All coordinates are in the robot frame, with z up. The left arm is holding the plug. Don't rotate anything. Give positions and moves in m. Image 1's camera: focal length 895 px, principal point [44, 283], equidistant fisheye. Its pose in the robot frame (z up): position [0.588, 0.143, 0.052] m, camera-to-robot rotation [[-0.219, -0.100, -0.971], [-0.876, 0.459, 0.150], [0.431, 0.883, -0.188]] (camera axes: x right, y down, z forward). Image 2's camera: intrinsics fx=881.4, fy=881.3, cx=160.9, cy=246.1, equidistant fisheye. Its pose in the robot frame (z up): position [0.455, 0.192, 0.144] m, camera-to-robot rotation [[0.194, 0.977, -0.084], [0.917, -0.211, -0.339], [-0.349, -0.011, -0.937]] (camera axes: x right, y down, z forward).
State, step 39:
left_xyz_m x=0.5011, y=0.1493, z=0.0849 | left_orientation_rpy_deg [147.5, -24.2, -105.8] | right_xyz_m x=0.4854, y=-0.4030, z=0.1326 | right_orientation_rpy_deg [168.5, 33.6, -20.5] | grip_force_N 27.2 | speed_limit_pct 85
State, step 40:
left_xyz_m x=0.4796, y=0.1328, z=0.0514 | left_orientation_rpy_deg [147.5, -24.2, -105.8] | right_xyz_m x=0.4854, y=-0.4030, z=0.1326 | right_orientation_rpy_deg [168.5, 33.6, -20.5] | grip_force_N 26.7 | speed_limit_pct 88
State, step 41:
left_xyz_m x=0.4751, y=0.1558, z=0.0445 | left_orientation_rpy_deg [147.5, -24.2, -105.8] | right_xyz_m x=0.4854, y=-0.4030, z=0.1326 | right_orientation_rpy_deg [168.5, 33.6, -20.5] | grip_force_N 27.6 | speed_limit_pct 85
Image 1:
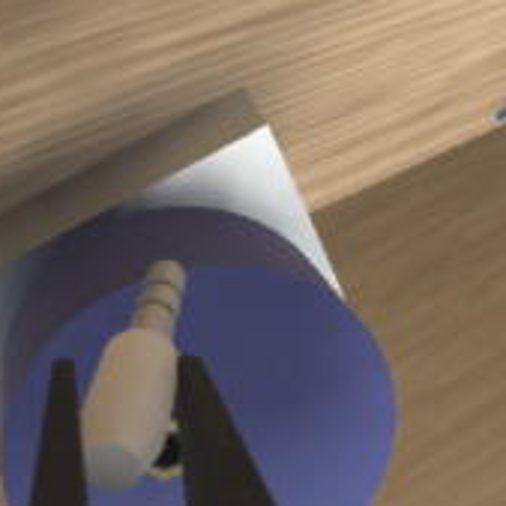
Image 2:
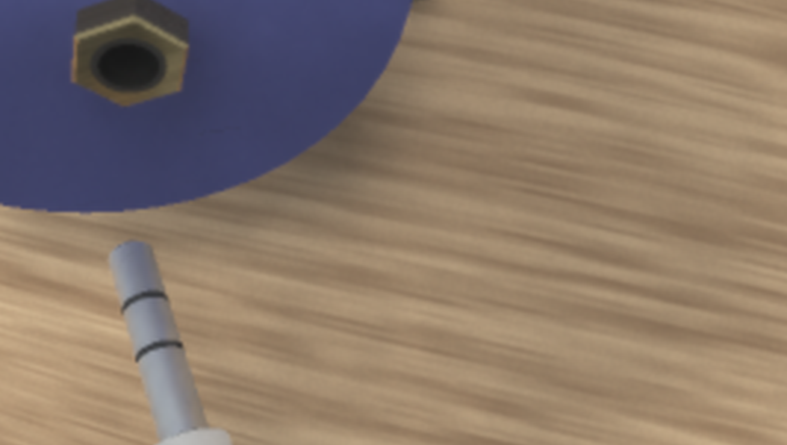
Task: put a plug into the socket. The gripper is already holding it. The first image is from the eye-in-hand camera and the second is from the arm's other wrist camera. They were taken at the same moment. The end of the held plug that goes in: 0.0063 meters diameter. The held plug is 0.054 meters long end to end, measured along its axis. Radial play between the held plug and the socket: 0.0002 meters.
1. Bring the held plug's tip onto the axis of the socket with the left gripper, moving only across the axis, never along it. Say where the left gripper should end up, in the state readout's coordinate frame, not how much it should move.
x=0.4590, y=0.1703, z=0.0709
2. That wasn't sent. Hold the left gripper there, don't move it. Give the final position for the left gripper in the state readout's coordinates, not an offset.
x=0.4751, y=0.1558, z=0.0445
